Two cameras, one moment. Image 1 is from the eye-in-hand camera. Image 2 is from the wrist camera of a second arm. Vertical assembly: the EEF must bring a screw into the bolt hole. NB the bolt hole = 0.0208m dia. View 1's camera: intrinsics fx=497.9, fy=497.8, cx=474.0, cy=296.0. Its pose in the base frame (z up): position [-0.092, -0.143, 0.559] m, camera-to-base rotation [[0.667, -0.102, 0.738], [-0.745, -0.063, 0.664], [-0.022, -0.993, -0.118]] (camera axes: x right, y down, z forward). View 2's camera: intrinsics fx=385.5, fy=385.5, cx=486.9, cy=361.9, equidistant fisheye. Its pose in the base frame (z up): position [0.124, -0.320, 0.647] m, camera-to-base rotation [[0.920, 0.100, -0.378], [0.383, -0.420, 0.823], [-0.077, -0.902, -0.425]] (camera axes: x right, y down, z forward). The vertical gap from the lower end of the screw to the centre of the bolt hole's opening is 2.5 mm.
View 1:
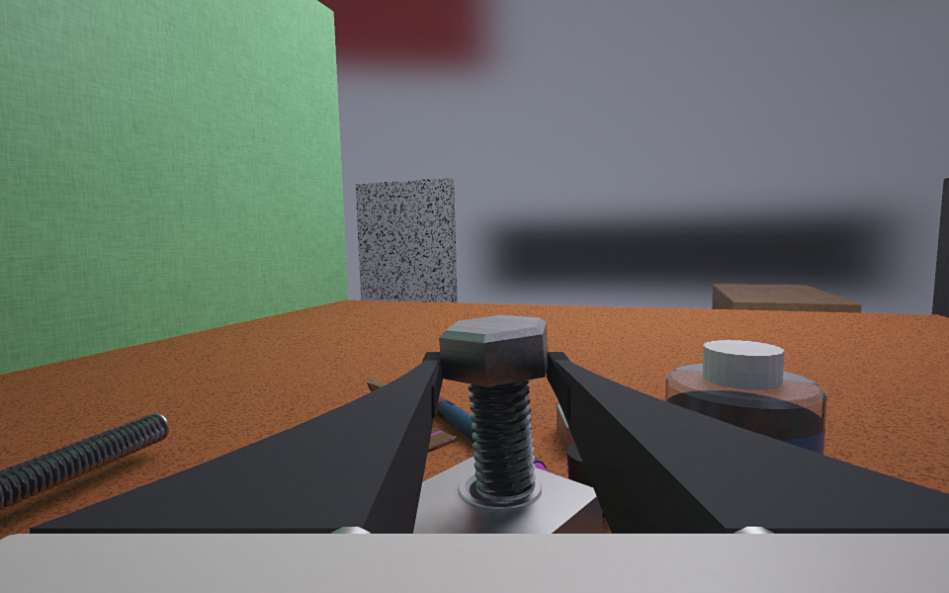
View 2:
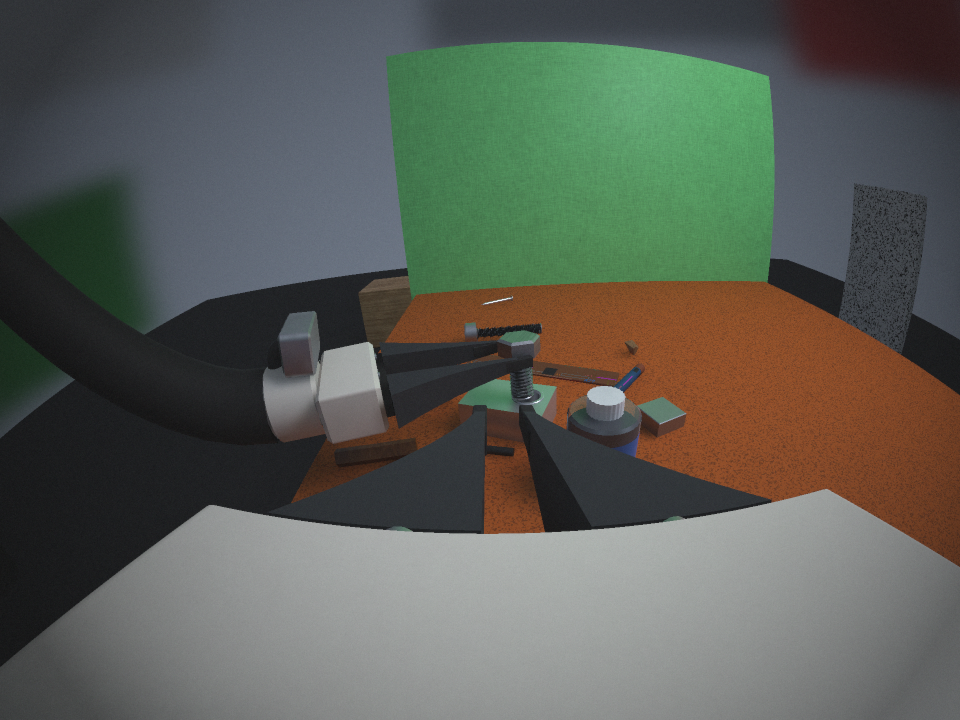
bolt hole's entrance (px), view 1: [499, 485]
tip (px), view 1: [506, 486]
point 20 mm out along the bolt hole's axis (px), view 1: [498, 428]
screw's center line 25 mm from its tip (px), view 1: [500, 413]
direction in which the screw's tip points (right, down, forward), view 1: [0.08, 0.99, 0.12]
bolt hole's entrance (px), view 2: [527, 395]
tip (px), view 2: [522, 395]
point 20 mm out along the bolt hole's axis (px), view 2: [527, 375]
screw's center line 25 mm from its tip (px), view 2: [520, 369]
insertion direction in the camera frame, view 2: [0.08, 0.90, 0.42]
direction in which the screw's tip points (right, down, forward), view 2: [0.10, 0.92, 0.38]
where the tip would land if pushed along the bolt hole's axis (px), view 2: [522, 397]
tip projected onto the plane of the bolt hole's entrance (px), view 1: [506, 494]

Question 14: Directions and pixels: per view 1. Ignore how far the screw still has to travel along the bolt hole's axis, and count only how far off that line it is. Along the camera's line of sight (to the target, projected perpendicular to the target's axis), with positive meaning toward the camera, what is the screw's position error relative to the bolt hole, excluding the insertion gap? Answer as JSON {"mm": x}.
{"mm": 5.8}

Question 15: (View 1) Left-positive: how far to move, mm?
2.1 mm

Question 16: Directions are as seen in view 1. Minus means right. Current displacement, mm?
-2.1 mm

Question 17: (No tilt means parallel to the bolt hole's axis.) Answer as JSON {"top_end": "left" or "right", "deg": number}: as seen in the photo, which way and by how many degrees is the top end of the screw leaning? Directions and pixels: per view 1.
{"top_end": "left", "deg": 3}

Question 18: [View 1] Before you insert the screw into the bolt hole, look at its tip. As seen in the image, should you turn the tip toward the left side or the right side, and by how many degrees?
The left side, 3 degrees
